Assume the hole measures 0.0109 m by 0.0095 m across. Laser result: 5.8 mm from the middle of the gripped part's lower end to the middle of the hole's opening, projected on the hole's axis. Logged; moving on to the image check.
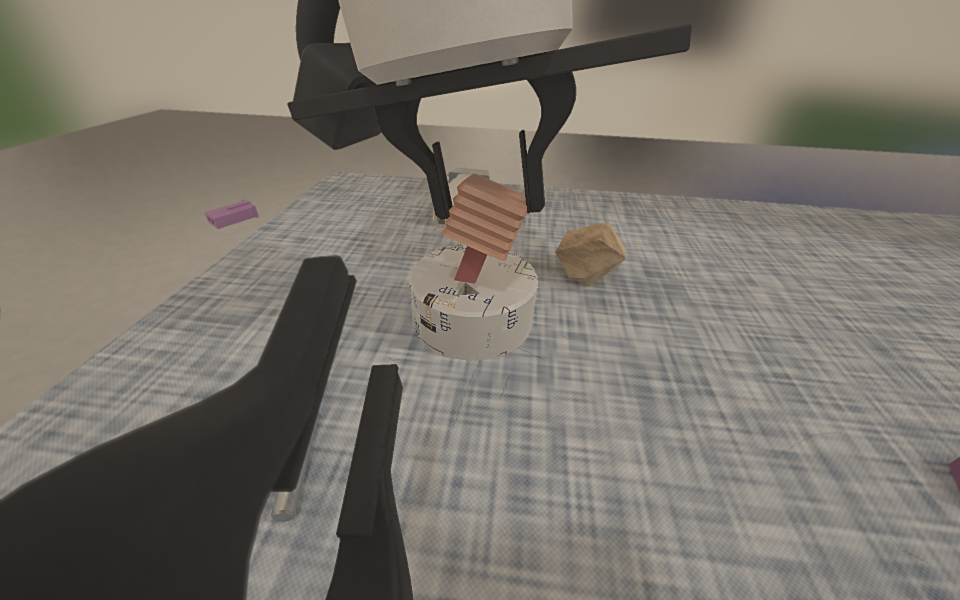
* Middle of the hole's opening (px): (467, 290)
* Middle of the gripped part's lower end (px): (462, 278)
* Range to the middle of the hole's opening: 16.8 cm
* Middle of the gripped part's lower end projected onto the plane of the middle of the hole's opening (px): (462, 289)
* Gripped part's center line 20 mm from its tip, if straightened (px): (462, 237)
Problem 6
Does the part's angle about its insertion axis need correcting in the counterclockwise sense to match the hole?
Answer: No.
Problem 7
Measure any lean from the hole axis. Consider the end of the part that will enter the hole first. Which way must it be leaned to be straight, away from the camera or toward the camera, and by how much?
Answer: Away from the camera, 6.4°
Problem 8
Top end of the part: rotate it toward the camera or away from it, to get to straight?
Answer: Toward
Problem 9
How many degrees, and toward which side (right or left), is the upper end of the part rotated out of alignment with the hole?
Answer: 19.4° to the right
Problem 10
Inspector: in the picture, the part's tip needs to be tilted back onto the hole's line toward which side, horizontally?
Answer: Right
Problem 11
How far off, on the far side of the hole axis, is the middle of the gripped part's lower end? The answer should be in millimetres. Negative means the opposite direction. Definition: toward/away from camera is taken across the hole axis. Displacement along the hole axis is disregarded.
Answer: +0.7
